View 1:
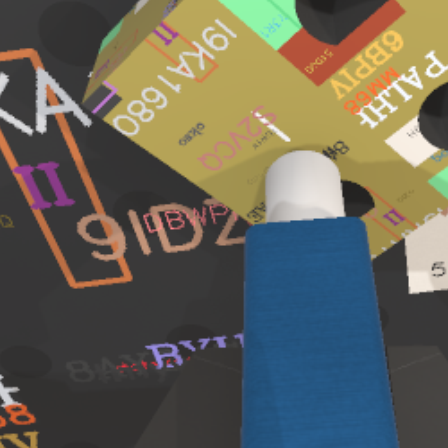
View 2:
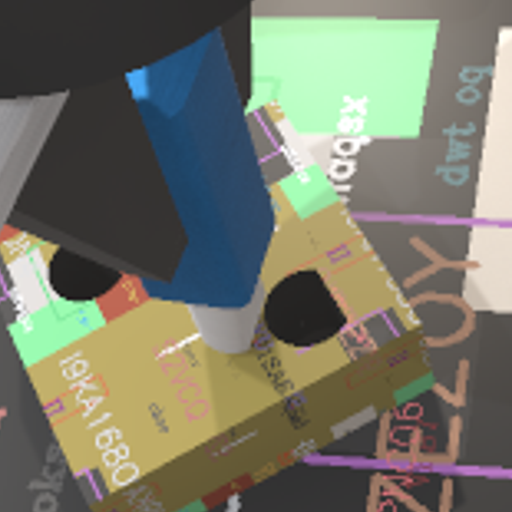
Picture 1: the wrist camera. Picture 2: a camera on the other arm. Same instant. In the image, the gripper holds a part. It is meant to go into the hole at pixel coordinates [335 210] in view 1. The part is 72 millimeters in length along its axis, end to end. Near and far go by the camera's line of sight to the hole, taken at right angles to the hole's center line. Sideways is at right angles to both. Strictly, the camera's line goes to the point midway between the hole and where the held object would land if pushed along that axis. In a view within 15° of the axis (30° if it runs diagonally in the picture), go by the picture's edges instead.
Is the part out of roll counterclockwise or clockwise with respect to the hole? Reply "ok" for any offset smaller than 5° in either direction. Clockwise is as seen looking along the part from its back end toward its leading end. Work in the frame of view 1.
Clockwise

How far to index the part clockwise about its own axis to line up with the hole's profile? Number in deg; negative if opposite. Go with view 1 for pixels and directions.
-41

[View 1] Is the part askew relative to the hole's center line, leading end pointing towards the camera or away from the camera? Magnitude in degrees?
Towards, 1°

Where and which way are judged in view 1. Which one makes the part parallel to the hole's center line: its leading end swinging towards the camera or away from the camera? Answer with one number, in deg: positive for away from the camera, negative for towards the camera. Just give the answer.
1

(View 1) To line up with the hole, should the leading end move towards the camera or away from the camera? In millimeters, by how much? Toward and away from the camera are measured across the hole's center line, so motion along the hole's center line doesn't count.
Away, 11.4 mm

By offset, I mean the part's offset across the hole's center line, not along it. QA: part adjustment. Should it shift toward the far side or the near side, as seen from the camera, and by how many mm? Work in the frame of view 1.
Far side, 11.4 mm

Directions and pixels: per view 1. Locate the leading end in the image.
(302, 178)

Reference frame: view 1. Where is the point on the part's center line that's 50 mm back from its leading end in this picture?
(317, 396)

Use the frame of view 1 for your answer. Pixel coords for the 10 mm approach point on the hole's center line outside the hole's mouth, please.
(338, 244)

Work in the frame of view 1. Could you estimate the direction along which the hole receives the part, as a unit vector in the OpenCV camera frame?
[-0.05, -0.66, 0.75]

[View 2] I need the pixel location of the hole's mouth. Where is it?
(307, 307)

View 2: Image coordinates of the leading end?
(236, 320)

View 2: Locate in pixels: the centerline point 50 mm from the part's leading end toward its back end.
(172, 153)

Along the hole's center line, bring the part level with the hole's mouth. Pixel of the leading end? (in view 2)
(240, 328)

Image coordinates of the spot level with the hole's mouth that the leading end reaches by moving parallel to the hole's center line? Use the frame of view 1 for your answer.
(302, 169)

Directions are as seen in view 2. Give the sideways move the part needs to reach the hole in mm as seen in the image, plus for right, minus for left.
+12.8 mm

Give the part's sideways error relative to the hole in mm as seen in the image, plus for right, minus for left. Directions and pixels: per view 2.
-12.8 mm
